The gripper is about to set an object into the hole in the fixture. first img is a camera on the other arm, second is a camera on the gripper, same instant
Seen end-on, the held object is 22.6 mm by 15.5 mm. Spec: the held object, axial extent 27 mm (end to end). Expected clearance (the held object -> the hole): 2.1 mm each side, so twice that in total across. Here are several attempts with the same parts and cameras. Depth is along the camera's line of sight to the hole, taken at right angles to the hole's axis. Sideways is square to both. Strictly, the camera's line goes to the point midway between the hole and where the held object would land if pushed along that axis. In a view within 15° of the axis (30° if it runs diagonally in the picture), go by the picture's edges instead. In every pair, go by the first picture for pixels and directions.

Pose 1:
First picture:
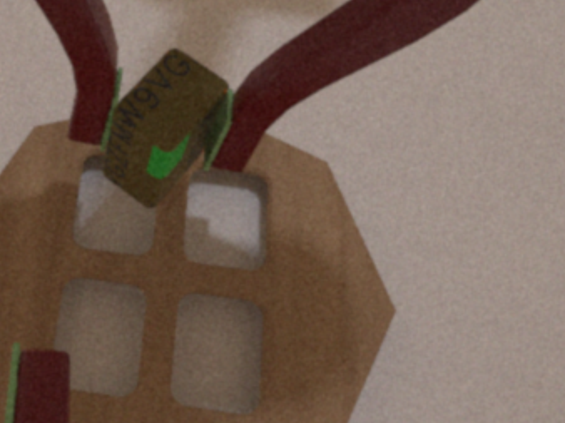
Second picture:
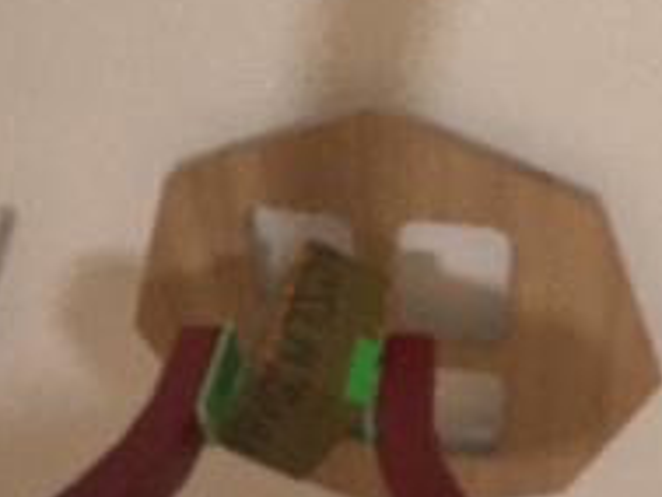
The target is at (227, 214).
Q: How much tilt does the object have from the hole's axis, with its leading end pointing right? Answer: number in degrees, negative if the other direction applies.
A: -3
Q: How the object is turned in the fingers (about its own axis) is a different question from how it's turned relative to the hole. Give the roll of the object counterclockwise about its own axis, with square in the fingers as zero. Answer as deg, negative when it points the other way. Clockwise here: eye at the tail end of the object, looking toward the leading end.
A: -31
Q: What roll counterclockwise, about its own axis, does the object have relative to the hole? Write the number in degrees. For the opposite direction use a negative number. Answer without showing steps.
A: -31
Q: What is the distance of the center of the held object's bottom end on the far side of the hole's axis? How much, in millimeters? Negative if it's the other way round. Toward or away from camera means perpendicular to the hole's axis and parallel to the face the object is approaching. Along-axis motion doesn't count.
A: 3
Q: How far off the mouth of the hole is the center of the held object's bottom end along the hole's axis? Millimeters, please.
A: 12 mm

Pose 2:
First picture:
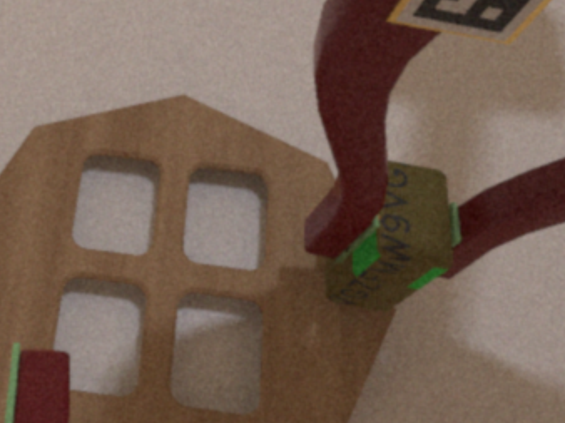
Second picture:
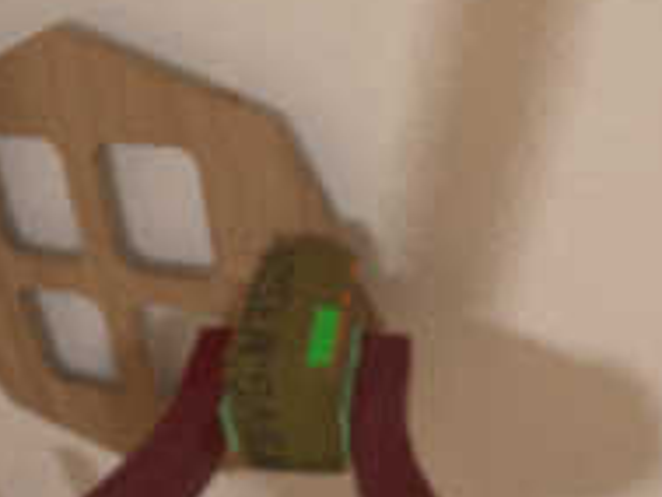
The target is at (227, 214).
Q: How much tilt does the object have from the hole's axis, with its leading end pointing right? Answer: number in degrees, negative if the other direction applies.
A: -6
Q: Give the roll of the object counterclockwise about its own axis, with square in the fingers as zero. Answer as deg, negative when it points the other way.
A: 0
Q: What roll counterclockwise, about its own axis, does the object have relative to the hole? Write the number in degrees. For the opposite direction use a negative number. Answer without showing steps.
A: 0
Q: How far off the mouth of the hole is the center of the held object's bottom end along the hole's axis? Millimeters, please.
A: 5 mm

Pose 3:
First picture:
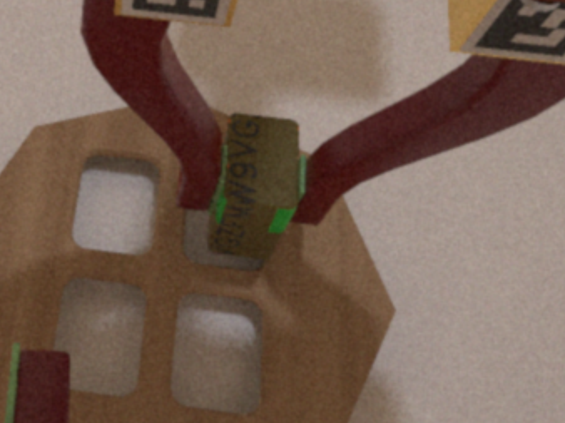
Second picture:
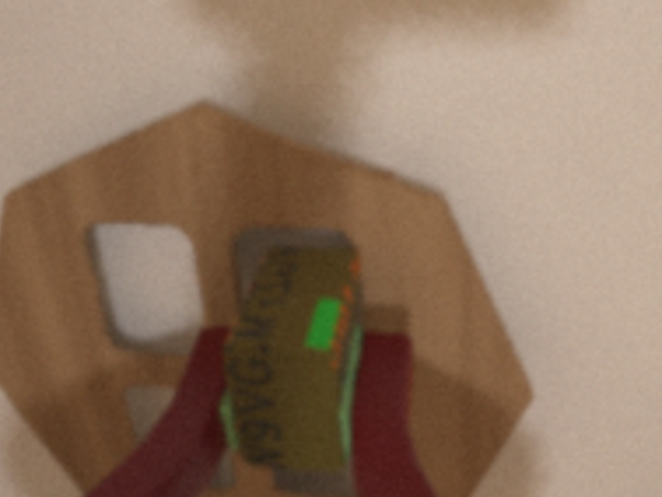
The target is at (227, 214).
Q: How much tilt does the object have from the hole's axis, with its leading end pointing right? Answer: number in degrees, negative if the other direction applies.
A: 1
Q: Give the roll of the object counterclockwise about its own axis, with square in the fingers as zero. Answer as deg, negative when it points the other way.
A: 0
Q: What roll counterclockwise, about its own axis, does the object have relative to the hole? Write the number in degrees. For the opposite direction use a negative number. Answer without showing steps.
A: 0
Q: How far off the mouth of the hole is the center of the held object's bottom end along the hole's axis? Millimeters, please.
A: 1 mm

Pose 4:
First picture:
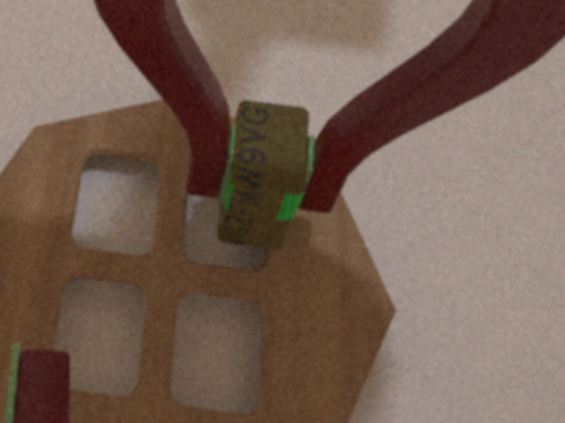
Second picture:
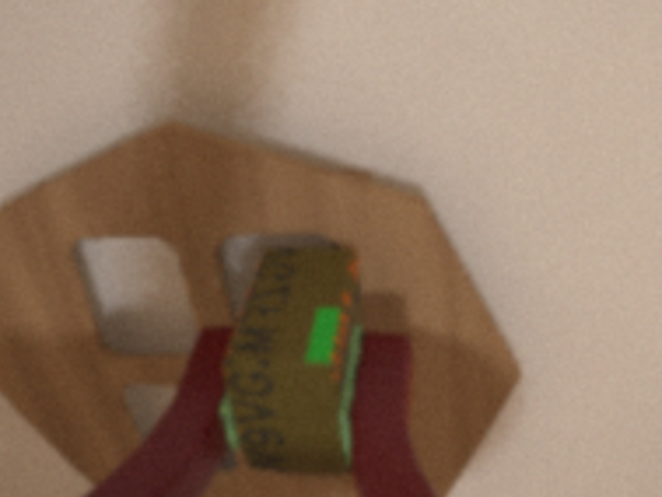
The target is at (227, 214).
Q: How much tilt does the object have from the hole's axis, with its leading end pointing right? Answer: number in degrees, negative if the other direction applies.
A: 3
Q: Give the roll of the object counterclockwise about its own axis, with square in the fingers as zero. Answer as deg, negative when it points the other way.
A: 0
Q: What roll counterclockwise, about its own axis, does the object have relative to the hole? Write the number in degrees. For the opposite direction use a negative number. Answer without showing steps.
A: -2
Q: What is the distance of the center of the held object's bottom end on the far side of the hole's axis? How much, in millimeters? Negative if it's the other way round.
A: 3
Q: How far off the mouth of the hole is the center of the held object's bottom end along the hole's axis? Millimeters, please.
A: 2 mm

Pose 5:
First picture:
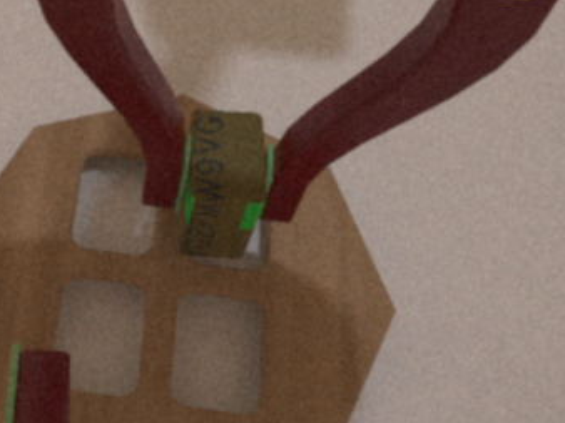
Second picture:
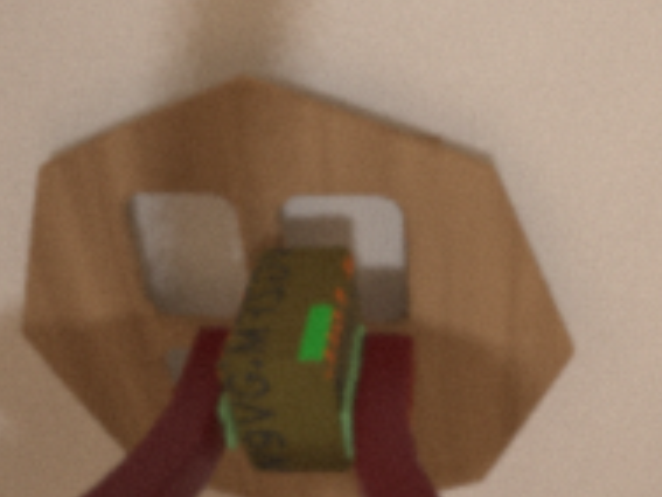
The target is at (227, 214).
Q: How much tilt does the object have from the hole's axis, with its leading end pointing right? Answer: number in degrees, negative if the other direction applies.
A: 1
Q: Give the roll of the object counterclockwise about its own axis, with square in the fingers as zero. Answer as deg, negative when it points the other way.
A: 4
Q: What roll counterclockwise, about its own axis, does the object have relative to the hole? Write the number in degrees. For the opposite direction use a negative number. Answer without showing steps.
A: 4
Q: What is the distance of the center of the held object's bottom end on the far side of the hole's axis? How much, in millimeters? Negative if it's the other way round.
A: -4
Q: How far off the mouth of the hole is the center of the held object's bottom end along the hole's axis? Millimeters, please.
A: 5 mm
